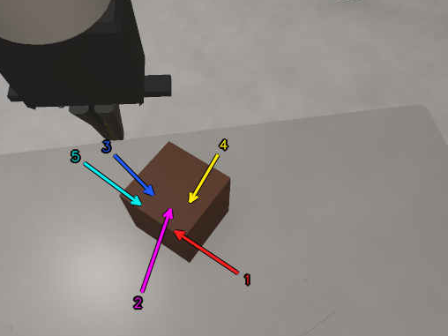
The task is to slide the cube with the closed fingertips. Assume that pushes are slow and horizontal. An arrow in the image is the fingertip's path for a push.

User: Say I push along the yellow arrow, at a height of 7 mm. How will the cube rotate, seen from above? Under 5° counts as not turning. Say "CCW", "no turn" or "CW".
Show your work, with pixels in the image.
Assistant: The push goes from [217, 155] to [190, 201].
In the image, it goes mostly down.
The center of mass is at [179, 203]. Projected to the push's height, it's at [182, 215].
The push's line passes through the center of mass.
Pushing down, through the center of mass, slides it with almost no turn.
Answer: no turn
